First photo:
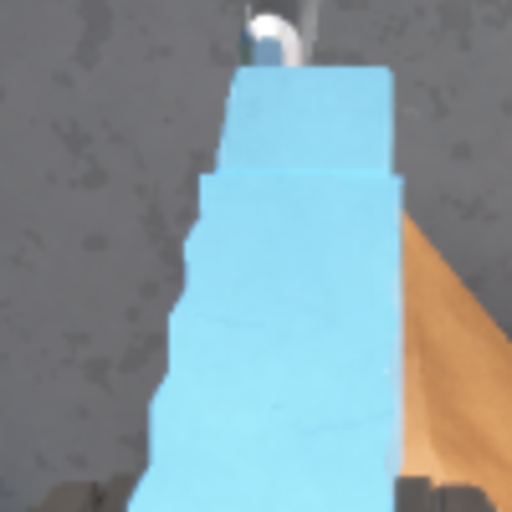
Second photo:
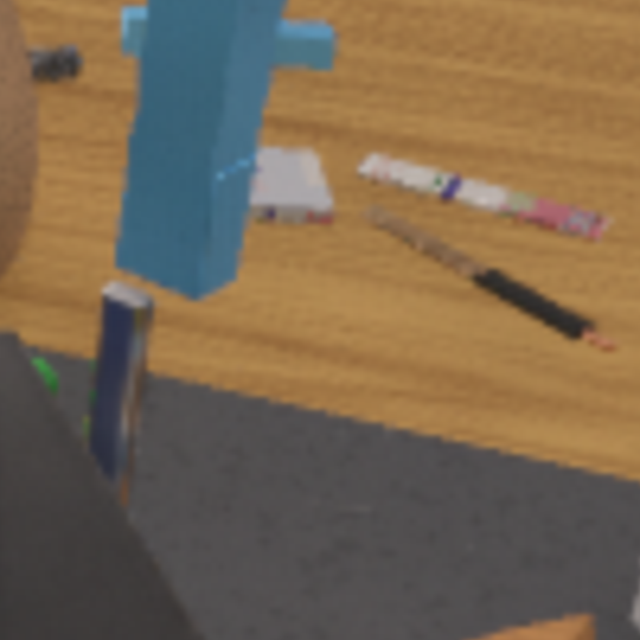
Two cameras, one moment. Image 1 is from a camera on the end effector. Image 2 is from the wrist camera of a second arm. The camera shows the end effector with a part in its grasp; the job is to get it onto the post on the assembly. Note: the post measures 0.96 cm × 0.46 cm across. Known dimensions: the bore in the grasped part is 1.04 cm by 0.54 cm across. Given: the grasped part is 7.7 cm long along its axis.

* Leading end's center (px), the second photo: [174, 273]
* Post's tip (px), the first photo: [269, 82]
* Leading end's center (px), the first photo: [315, 173]
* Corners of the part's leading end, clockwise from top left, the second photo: [111, 266], [152, 245], [238, 280], [198, 303]
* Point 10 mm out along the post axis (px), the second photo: [137, 235]
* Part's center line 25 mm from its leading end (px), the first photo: [301, 303]
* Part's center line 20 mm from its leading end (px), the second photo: [192, 159]
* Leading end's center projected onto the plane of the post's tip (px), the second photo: [171, 295]
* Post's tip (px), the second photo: [130, 290]
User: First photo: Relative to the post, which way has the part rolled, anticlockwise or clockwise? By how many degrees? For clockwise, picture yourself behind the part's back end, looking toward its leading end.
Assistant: 2 degrees clockwise
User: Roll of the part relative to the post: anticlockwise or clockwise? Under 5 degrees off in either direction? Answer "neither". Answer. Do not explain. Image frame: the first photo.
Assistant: neither
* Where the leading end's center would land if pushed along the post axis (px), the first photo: [318, 154]
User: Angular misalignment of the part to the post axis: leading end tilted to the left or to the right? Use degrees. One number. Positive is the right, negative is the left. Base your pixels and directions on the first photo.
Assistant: -1
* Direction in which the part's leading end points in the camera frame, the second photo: [-0.09, 0.85, 0.52]
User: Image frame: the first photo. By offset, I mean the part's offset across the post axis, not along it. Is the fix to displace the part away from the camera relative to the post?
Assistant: No
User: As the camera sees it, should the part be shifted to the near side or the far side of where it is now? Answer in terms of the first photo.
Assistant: the near side
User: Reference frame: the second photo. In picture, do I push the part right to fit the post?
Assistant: No
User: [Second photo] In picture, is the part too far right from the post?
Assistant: Yes
